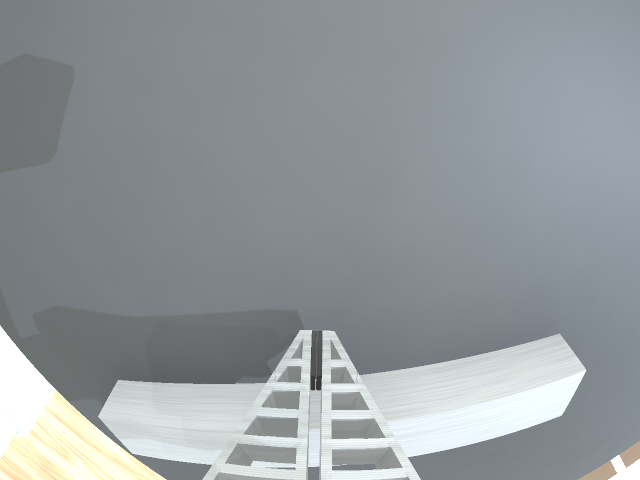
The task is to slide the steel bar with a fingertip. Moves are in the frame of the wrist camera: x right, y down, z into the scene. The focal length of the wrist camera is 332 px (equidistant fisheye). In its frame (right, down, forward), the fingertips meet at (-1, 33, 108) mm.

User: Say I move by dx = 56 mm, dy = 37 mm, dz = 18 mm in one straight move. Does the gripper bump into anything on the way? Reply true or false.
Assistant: true

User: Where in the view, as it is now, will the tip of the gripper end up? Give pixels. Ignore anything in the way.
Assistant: (446, 402)

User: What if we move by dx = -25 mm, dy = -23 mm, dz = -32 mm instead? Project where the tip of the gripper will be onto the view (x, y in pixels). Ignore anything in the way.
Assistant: (209, 282)
